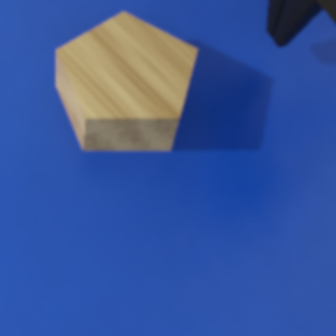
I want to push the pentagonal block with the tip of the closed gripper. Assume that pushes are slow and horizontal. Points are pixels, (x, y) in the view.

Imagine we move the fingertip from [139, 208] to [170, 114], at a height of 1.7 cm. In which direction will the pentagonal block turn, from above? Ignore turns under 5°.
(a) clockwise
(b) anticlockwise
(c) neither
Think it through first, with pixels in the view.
In the view, it goes mostly up.
The center of mass is at [125, 85]. Projected to the push's height, it's at [126, 81].
The push's line passes right of the center of mass.
Pushing up, right of the center of mass, turns it counterclockwise.
Answer: b
